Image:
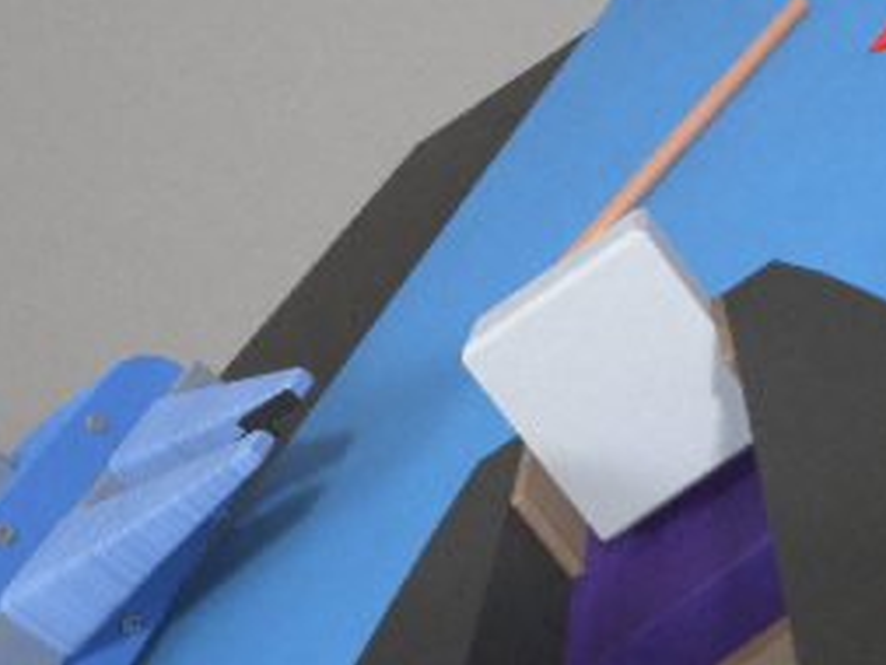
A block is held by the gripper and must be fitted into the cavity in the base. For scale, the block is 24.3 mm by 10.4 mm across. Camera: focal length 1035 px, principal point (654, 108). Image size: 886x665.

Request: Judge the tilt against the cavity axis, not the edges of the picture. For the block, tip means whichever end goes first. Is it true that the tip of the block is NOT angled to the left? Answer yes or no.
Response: no
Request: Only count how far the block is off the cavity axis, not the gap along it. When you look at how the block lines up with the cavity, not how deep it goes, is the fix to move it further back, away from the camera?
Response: Yes
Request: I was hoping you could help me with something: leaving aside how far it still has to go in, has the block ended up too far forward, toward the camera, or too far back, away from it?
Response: forward
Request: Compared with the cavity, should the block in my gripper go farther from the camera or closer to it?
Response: It should go farther from the camera.
